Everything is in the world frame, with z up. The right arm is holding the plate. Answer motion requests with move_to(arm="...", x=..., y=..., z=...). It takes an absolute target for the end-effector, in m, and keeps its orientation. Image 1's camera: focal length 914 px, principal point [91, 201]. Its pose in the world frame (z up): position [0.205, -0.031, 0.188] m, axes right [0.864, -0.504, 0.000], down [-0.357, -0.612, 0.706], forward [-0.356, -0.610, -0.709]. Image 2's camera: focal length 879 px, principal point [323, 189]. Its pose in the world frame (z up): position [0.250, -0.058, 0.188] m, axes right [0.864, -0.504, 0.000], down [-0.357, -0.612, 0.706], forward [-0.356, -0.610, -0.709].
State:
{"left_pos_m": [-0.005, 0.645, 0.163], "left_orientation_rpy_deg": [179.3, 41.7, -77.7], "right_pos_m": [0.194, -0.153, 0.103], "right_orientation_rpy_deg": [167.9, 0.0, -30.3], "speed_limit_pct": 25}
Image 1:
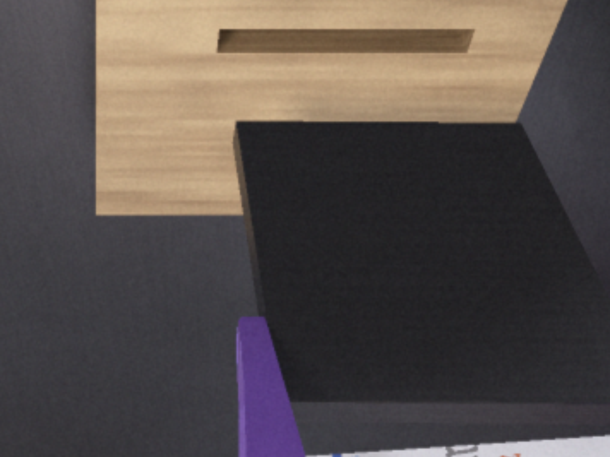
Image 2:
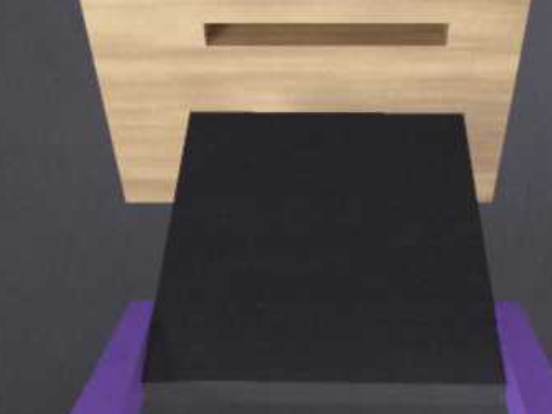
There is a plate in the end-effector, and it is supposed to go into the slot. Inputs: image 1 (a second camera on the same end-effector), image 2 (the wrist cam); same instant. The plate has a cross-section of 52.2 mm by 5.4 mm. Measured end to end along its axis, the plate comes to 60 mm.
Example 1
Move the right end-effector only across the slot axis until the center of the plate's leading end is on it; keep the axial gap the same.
move_to(arm="right", x=0.194, y=-0.153, z=0.103)
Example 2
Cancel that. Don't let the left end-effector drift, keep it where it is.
move_to(arm="left", x=-0.005, y=0.645, z=0.163)
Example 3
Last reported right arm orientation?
[167.9, 0.0, -30.3]
